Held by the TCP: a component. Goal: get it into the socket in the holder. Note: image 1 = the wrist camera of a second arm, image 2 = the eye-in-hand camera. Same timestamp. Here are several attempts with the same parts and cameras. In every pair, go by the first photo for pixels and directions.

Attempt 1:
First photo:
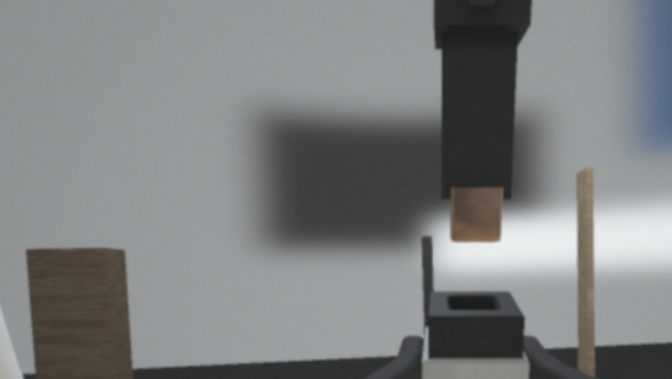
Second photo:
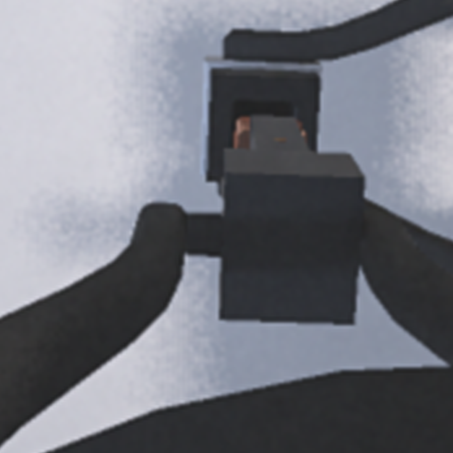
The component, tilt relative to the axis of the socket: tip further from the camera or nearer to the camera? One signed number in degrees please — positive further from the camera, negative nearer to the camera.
0
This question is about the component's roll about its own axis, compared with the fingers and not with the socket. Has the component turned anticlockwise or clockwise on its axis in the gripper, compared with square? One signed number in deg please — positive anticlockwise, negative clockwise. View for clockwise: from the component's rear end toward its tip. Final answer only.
0
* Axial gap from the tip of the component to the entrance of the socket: 18.4 mm

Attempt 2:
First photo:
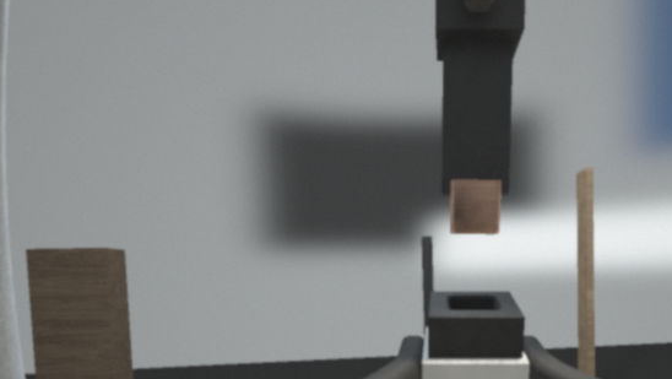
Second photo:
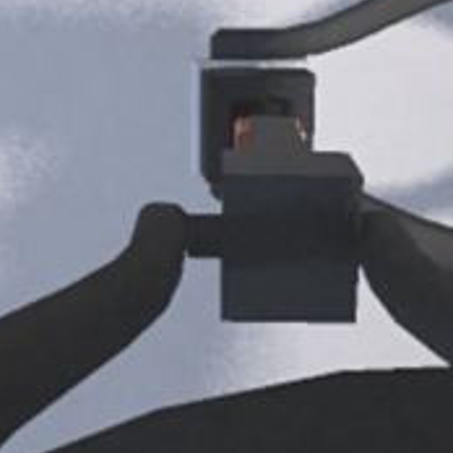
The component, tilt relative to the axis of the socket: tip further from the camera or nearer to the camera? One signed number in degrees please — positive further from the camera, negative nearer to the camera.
-8
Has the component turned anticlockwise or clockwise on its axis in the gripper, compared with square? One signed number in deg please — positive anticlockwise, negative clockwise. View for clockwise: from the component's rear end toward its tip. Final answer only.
+1
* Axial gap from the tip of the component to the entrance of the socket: 19.5 mm

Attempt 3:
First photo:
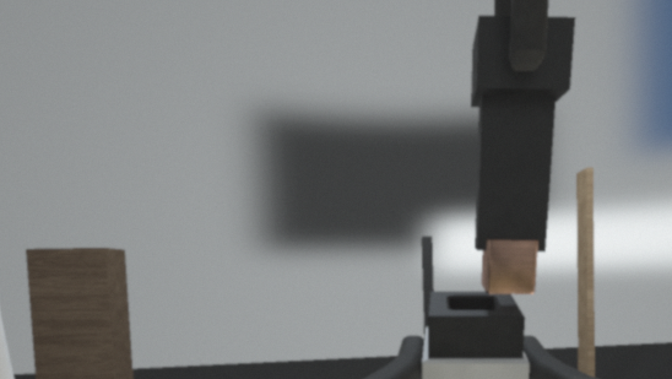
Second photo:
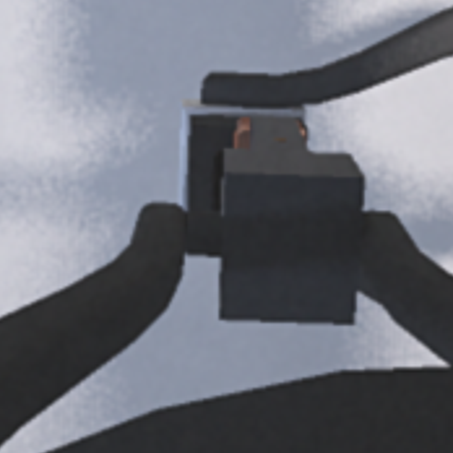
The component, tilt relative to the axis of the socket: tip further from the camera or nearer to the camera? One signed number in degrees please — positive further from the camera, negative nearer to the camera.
-4
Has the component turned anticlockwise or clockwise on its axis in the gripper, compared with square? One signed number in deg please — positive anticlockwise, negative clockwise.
0
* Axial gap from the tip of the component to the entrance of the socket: 4.8 mm

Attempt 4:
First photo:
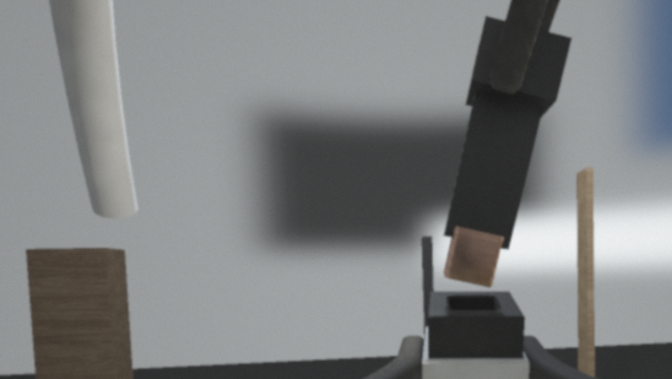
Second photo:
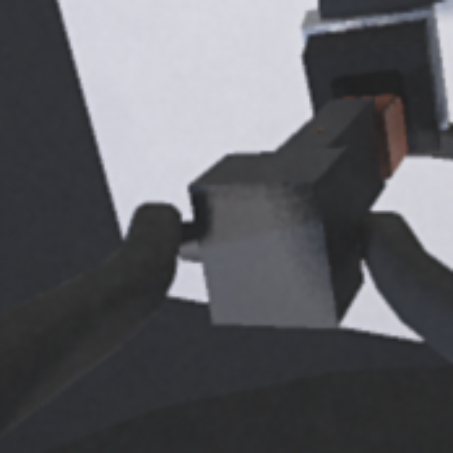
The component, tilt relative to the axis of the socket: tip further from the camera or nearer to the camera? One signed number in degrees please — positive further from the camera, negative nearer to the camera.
-9
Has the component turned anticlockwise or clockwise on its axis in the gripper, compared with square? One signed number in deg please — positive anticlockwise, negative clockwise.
+13
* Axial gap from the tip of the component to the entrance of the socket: 6.5 mm

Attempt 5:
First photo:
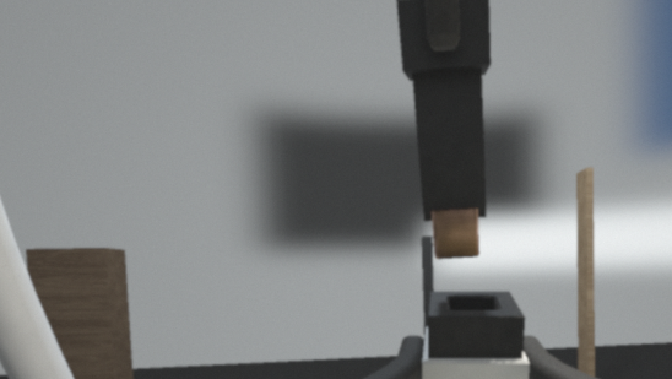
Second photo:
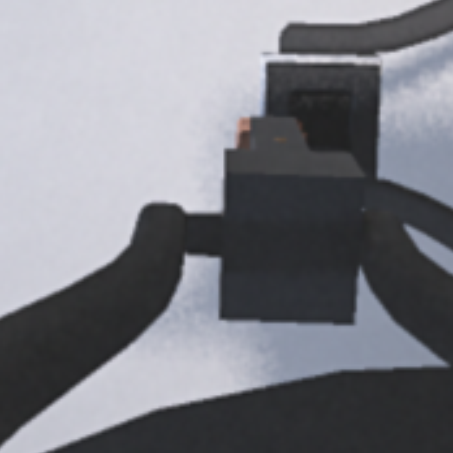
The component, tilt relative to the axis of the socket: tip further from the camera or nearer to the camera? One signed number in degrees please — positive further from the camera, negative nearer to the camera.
+5
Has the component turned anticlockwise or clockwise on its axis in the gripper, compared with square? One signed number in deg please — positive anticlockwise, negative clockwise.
0
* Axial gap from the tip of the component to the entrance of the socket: 12.6 mm
